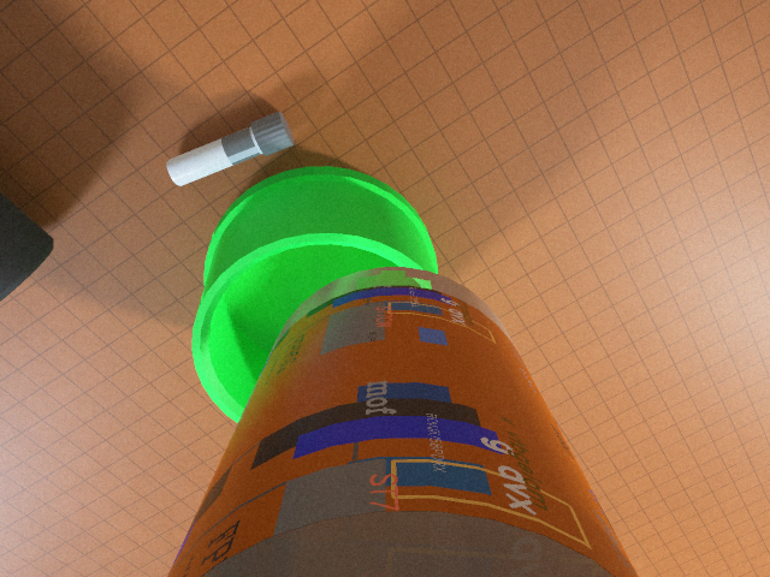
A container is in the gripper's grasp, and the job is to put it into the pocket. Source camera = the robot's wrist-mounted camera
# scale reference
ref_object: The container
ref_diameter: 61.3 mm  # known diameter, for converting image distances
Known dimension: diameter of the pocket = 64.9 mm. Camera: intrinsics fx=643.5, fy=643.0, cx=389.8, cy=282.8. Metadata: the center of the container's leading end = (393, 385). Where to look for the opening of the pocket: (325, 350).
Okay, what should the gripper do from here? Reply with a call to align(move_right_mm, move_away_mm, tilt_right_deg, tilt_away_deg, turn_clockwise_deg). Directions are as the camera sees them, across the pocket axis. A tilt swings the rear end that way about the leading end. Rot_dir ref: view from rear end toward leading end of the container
align(-16.7, 5.3, 5, 14, 0)
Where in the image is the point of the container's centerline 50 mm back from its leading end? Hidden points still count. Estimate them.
(397, 508)
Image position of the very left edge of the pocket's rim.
(209, 363)
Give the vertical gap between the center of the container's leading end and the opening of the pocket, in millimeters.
25.3 mm
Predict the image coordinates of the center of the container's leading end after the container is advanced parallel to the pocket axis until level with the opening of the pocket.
(383, 328)
